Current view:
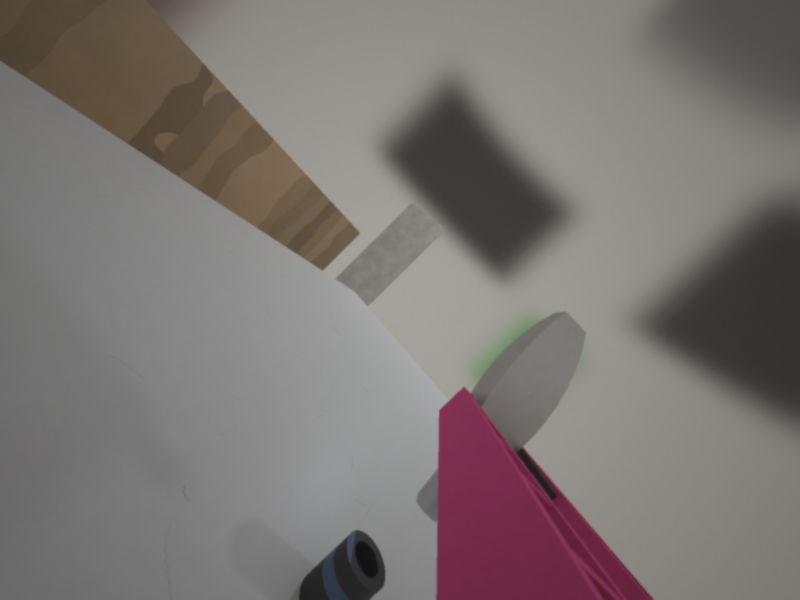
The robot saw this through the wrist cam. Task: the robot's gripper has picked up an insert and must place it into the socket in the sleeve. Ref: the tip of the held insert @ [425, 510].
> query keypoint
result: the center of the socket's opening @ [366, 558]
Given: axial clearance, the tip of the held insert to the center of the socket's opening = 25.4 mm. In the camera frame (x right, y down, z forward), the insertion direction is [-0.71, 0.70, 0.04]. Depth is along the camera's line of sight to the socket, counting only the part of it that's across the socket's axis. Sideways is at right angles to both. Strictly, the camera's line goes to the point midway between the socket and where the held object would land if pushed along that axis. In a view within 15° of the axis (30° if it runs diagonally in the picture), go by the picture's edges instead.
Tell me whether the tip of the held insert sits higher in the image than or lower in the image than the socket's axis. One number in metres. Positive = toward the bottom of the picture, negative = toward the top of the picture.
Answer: 0.0016
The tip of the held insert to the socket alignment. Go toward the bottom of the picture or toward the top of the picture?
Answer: Up
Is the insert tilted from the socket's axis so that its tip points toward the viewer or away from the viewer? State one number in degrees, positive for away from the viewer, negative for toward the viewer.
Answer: -14
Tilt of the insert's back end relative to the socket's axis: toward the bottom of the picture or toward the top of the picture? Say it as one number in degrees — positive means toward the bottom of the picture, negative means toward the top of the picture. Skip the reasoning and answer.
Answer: -9
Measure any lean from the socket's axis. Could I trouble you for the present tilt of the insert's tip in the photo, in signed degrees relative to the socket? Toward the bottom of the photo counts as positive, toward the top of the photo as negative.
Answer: +9°
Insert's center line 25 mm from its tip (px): [473, 448]
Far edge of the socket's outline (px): [373, 552]
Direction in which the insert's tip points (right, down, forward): [-0.68, 0.69, -0.24]
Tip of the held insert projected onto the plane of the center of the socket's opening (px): [370, 563]
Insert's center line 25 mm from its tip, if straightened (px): [481, 458]
